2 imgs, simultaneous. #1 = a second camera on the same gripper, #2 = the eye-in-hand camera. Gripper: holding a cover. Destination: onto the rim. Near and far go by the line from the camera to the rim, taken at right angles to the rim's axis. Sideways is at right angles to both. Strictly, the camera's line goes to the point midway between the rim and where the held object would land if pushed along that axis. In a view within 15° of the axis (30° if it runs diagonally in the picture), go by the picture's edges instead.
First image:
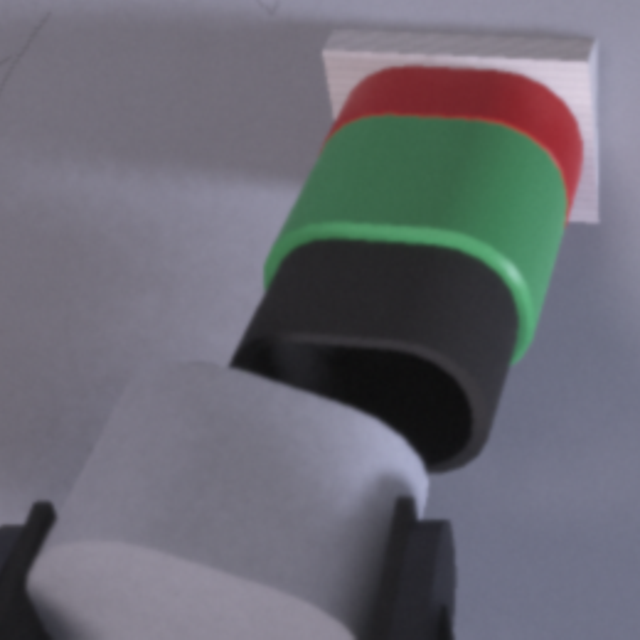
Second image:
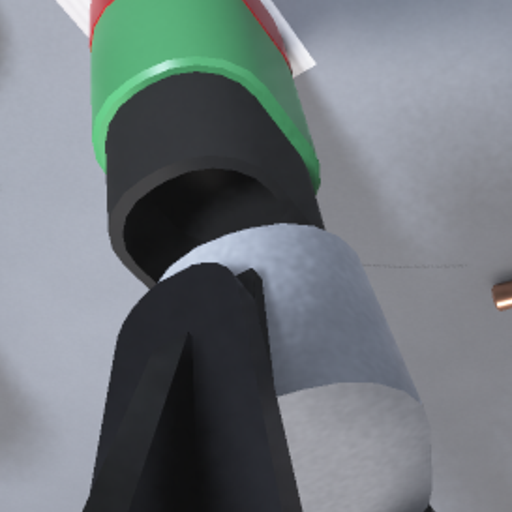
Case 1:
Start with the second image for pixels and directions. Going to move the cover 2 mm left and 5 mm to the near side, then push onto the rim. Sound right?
No. Swing the cover's rear end 4.6 degrees left, pivoting on its leading end. Turn it 21.1 degrees counterclockwise, as seen from its rear end. Then make that move, and slide it straight on.
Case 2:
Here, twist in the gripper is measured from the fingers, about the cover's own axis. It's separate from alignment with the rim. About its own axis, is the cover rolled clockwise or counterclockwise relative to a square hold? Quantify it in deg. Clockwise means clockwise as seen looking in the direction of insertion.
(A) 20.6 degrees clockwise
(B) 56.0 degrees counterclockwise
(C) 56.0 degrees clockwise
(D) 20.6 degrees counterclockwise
A
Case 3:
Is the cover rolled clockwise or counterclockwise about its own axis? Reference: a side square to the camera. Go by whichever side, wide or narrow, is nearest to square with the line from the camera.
clockwise
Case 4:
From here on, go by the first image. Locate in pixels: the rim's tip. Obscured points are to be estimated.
x=357, y=405
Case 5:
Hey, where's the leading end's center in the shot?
x=273, y=454
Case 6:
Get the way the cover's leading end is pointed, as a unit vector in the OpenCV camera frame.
[0.16, -0.60, 0.78]
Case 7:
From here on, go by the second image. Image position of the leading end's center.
x=264, y=336
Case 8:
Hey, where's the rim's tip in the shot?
x=225, y=253
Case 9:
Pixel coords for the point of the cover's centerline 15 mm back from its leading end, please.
x=303, y=463
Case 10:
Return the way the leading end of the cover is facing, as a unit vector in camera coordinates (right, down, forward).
[-0.17, -0.59, 0.79]
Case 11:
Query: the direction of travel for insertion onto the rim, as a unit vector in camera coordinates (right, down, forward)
[-0.09, -0.62, 0.78]
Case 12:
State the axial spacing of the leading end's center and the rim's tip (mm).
7 mm
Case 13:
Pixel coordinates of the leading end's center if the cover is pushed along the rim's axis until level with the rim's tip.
x=255, y=286
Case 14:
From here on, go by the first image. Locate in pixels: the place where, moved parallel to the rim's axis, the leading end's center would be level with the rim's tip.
x=297, y=400
